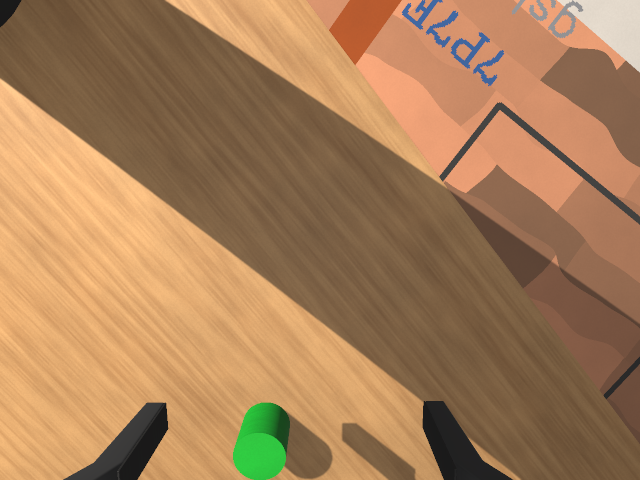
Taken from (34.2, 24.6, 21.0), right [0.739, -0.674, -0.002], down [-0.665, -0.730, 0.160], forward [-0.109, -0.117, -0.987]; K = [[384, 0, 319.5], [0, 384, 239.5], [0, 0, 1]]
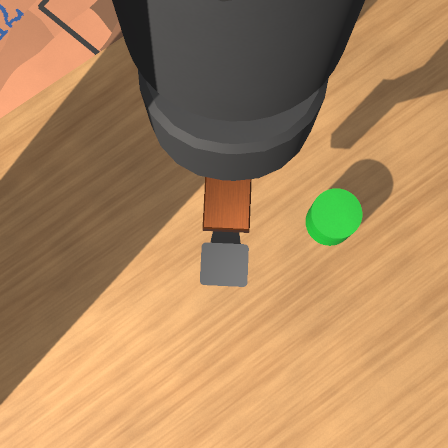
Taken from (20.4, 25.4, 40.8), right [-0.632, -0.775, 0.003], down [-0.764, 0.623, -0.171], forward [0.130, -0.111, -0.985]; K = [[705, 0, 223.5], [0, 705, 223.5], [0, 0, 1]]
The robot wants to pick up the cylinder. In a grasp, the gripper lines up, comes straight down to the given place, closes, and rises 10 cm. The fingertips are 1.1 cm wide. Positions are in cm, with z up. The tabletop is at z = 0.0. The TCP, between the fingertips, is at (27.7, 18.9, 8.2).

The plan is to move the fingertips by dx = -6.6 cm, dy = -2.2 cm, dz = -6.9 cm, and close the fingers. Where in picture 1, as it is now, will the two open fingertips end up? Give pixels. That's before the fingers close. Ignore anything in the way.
(161, 439) and (325, 438)

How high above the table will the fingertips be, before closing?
1.3 cm

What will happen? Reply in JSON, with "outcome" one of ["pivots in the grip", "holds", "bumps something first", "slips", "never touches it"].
{"outcome": "holds"}
